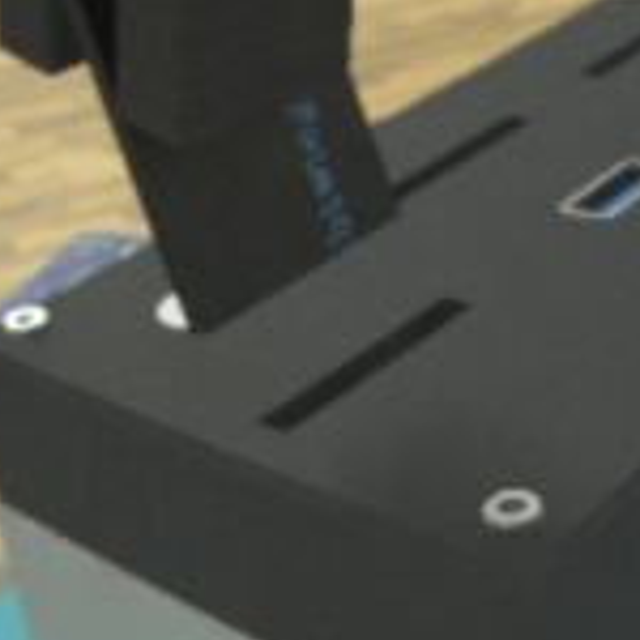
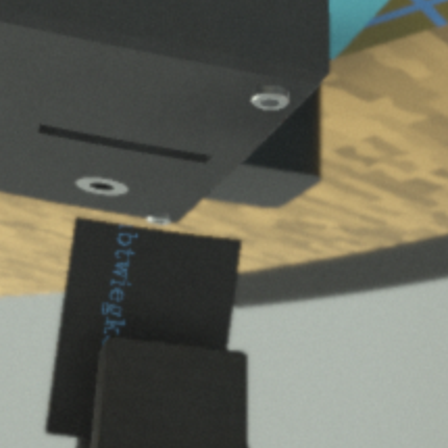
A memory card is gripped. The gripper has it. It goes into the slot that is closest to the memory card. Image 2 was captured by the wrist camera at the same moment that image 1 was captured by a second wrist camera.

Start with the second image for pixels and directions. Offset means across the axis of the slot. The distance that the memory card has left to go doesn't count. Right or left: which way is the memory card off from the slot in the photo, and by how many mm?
Right, 6.2 mm
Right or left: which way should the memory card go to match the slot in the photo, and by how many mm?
Left, 6.2 mm
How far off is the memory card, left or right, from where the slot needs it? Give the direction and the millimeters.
6.2 mm right
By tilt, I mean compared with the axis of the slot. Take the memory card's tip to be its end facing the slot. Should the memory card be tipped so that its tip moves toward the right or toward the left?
Its tip should move toward the left.
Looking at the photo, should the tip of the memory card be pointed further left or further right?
It should be pointed further left.
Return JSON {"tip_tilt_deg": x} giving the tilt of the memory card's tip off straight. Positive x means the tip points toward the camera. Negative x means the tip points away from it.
{"tip_tilt_deg": 15}
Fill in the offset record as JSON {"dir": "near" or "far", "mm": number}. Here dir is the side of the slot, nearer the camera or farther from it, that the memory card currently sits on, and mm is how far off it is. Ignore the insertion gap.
{"dir": "far", "mm": 1.2}
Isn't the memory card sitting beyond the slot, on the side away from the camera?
Yes
